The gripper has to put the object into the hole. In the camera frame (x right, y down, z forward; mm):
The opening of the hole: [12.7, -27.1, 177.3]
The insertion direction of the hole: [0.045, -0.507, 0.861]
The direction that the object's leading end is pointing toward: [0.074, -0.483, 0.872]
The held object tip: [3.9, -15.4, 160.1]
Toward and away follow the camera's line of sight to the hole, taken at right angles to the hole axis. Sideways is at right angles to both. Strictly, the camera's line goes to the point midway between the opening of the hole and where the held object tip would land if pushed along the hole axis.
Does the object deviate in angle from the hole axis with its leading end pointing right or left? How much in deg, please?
1.7° right
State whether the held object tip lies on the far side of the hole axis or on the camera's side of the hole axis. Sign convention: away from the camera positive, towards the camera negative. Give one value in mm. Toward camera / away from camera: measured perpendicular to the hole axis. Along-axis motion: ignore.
+1
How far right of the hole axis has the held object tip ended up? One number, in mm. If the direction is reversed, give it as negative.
-8
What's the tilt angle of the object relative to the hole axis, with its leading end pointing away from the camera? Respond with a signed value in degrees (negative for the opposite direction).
+1.5
